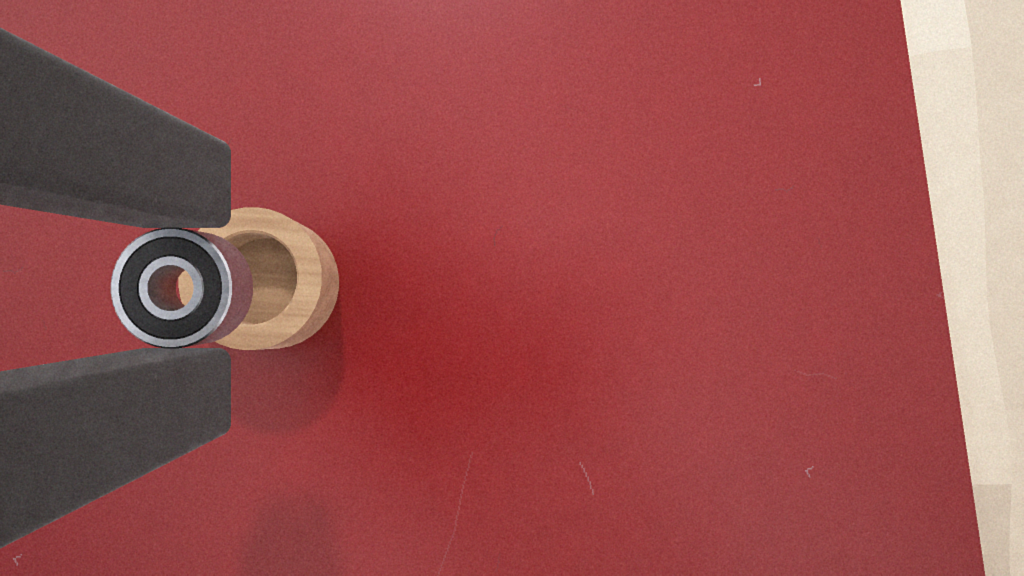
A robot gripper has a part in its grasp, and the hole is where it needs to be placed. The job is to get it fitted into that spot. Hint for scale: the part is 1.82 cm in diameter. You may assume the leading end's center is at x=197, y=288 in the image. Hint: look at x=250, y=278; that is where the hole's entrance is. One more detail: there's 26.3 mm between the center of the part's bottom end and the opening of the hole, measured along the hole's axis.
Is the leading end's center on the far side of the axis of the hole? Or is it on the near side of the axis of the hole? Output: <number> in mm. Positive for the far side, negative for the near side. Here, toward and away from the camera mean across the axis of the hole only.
-1.6

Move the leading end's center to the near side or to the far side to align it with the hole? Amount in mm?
far side, 1.6 mm

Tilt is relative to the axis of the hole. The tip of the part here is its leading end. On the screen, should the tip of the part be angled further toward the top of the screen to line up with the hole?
No
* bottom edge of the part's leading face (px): x=186, y=343
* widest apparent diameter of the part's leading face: 112 px
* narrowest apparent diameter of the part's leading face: 111 px
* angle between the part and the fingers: 0°
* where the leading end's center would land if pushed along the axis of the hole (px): x=254, y=296
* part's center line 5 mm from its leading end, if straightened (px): x=183, y=285
